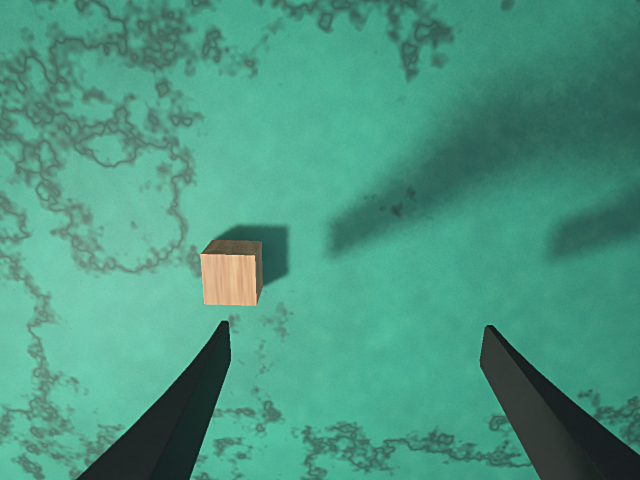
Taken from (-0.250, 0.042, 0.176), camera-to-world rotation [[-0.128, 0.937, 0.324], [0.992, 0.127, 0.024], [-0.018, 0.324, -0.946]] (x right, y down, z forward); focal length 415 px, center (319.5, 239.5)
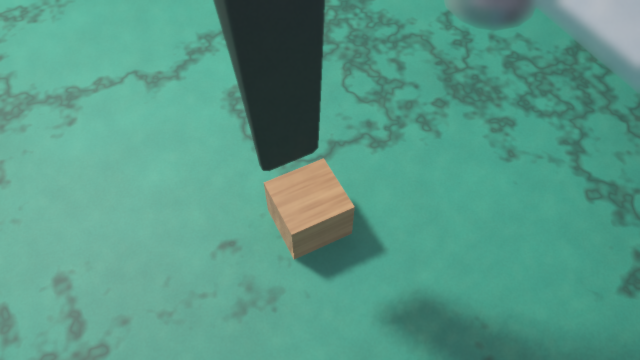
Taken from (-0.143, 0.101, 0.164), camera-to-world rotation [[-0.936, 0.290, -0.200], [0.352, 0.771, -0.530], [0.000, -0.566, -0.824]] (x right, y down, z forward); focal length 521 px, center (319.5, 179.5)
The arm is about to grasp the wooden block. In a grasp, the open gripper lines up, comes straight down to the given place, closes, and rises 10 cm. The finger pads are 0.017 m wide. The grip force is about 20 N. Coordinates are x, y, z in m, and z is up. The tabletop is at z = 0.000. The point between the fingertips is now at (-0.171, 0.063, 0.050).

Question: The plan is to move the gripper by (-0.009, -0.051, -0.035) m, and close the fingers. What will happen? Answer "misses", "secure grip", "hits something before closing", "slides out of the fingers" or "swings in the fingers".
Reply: secure grip
